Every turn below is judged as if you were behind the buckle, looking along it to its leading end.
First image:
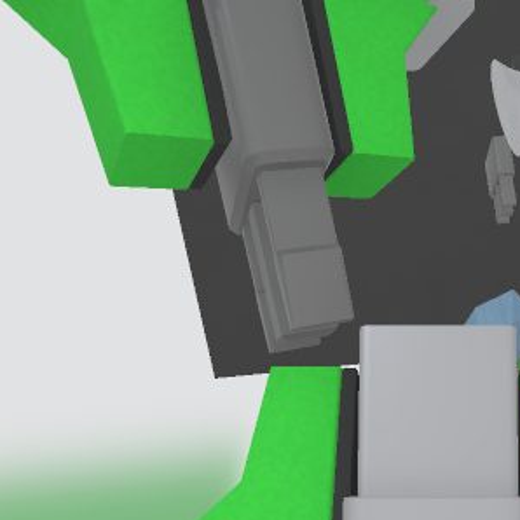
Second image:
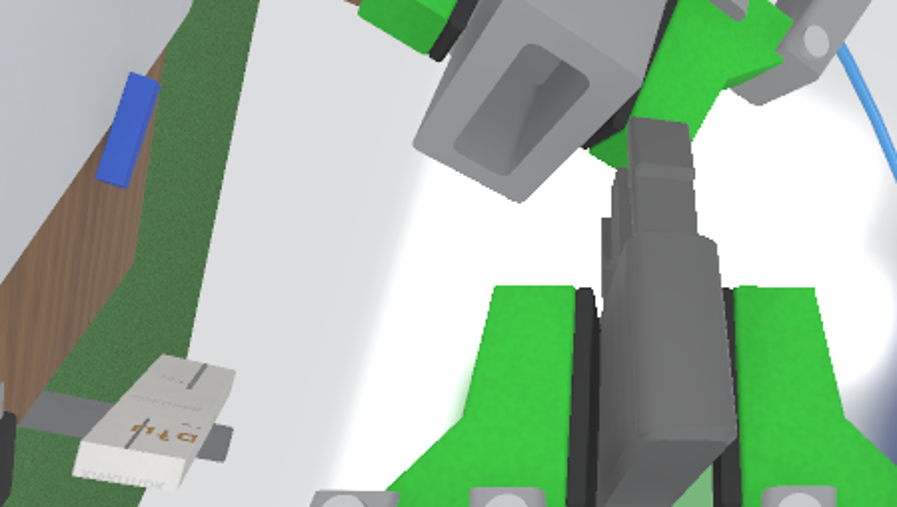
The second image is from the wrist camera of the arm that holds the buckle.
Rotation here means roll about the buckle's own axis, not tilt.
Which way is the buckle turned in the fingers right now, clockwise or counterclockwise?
Clockwise
